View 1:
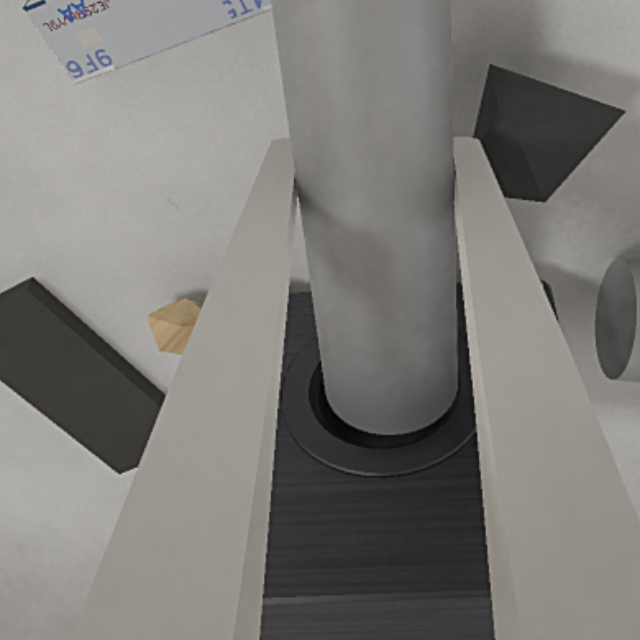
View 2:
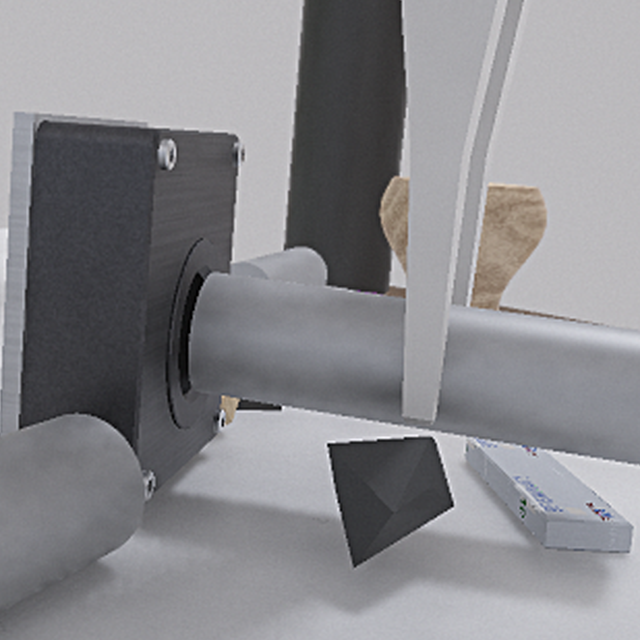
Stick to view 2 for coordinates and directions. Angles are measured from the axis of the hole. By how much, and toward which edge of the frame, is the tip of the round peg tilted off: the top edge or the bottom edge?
2° toward the top edge
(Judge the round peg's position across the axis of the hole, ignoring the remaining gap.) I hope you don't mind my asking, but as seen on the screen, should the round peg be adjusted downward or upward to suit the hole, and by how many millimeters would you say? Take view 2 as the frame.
Downward, 1 mm
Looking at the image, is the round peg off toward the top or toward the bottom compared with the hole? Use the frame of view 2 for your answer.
It's off toward the top of the image.
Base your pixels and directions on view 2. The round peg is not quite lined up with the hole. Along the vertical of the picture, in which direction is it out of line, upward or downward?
Upward
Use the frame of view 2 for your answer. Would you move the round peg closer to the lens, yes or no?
No
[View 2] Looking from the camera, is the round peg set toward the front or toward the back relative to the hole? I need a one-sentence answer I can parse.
It is set toward the front.
